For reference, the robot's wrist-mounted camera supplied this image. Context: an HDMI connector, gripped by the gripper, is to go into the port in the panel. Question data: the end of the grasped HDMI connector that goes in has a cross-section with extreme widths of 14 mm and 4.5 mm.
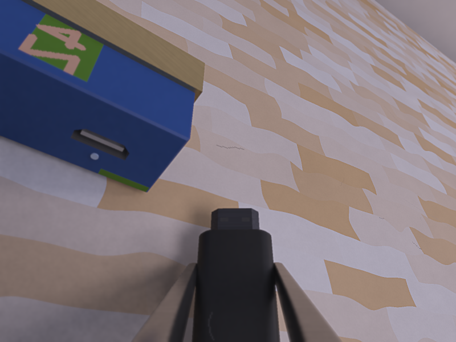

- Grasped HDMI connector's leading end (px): [234, 212]
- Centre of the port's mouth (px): [101, 143]
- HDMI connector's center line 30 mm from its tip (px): [235, 310]
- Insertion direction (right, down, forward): [0.01, -0.73, 0.68]
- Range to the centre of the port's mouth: 10.4 cm
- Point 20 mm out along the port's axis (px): [81, 205]
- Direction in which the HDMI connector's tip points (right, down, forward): [0.01, -0.73, 0.68]
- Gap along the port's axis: 3.1 mm
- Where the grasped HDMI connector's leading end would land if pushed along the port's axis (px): [234, 203]
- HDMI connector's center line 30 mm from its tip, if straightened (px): [235, 310]
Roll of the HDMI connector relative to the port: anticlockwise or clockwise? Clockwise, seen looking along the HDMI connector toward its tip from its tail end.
Anticlockwise
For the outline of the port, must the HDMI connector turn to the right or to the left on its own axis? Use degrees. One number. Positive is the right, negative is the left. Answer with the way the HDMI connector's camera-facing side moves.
35
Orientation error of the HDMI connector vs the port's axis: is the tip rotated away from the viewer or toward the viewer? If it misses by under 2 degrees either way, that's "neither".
neither
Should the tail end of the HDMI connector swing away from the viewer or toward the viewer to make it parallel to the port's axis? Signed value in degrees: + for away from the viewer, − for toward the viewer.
0
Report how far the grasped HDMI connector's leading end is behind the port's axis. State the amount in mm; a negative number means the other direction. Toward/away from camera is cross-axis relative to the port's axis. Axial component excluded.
17.7
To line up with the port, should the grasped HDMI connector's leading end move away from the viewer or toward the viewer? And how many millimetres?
Toward, 17.7 mm
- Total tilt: 0 degrees
